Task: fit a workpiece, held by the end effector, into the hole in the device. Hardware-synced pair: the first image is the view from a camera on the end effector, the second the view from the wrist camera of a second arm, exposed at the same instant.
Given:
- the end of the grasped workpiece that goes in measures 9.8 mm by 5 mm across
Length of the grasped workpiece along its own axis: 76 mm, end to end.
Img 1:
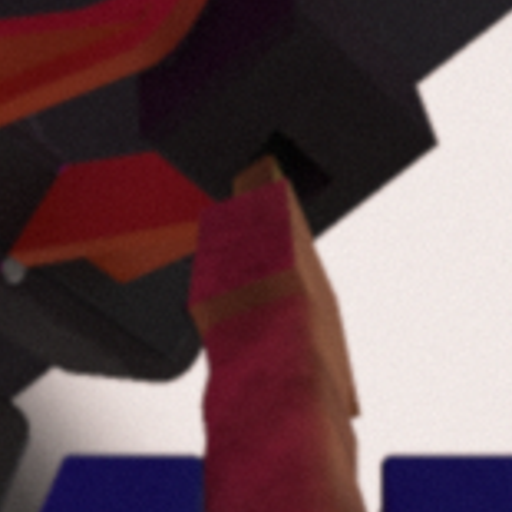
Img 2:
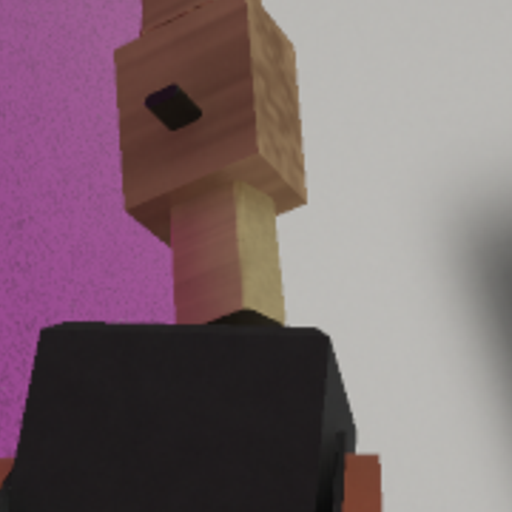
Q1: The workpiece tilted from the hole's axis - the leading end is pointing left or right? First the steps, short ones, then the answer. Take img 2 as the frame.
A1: Leading end at (226, 332)
30 mm back along its center line: (207, 75)
If it were straight, that would be at (261, 51)
The difference has a component of 52.1 px left
At about 10.21 px/mm, that's 52.1 / 10.21 = 5.1 mm
Its back end leans asin(5.1 / 30) = 10° that way, so its leading end points right
So: right
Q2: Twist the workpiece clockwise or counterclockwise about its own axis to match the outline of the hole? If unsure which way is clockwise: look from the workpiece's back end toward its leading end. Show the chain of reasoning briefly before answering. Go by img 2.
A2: Across its leading end, its midline runs from (182, 348) to (271, 315)
Matched to the hole, that would run from (174, 340) to (278, 324)
So it's rolled about 21° clockwise
So: counterclockwise
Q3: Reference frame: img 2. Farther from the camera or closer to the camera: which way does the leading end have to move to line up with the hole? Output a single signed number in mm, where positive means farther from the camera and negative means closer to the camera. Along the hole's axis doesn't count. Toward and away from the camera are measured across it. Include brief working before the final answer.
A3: Img 2: leading end at (226, 332), hole at (229, 361)
Img 1: leading end at (267, 199), hole at (290, 170)
Let g be the gap along the axis, d the offset away from img 2's camera, and s the offset to the right in img 2
s ≈ -0.6 mm
In img 2 it looks 2.5 mm out along the axis: 0.93 g - 0.38 d = 2.5
In img 1 it looks -3.1 mm across the axis (right is positive): 0.68 d + 0.73 s = -3.1
Solving: g = 1.1 mm, d = -3.9 mm
So: 3.9
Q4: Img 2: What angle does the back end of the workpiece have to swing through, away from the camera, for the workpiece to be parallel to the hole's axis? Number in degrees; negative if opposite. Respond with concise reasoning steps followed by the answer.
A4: Leading end at (226, 332)
30 mm back along its center line: (207, 75)
If it were straight, that would be at (261, 51)
The difference has a component of 25.4 px farther from the camera
At about 6.19 px/mm, that's 25.4 / 6.19 = 4.1 mm
Its back end leans asin(4.1 / 30) = 8° that way, so its leading end points closer to the camera
So: -8
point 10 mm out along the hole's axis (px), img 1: (300, 226)
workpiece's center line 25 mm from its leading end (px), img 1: (273, 311)
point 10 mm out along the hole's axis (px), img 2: (241, 262)
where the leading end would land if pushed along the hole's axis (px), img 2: (224, 344)
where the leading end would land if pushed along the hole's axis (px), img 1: (266, 193)
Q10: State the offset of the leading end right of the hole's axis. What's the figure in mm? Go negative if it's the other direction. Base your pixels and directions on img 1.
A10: -3.0
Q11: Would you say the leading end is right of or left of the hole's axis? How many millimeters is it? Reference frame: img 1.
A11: 3.0 mm left
